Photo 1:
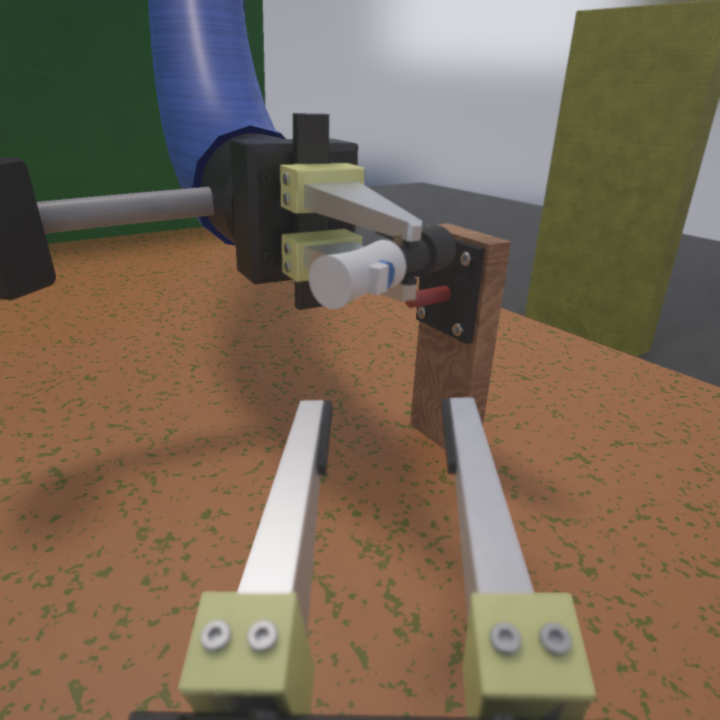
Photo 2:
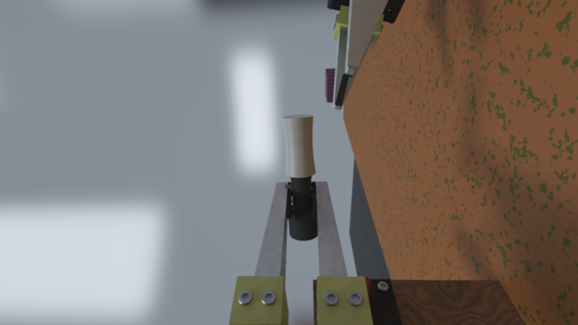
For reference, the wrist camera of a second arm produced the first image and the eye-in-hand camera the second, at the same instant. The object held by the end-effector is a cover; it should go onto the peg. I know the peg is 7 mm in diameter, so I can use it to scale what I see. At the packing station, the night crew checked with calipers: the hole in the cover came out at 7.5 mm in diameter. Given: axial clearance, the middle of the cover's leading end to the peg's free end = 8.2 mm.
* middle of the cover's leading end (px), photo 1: (436, 247)
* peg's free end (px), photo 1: (407, 300)
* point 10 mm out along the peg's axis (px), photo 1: (389, 304)
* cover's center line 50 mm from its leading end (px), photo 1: (361, 272)
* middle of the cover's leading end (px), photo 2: (304, 233)
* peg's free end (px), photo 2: (364, 280)
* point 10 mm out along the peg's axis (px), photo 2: (366, 269)
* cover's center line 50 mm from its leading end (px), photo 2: (299, 147)
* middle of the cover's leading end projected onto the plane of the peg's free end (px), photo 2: (304, 242)
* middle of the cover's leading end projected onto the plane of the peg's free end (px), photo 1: (452, 245)
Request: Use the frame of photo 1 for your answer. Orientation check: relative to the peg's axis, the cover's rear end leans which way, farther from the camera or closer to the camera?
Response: closer
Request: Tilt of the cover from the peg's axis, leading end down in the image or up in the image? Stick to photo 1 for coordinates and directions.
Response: up
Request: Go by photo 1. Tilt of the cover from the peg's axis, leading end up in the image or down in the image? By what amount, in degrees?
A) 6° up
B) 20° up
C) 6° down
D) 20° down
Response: A
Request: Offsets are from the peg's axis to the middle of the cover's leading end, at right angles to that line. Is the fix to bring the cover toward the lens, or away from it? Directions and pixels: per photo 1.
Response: Away from the lens, 33.5 mm.
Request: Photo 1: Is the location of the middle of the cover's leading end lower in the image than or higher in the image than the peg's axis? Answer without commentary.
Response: higher
